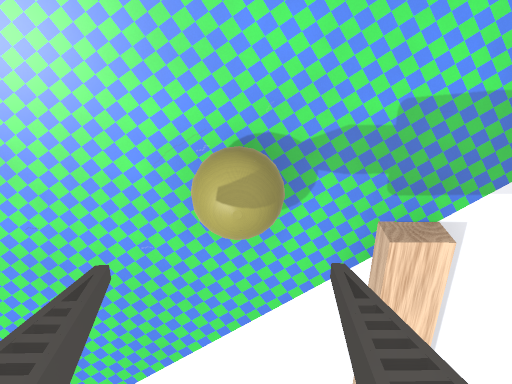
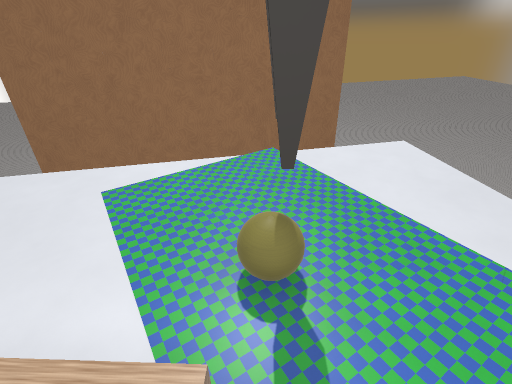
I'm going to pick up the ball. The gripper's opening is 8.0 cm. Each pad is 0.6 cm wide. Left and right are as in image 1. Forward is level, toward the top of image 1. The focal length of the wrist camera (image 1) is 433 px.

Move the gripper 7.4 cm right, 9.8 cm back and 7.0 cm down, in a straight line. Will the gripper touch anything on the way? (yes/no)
no
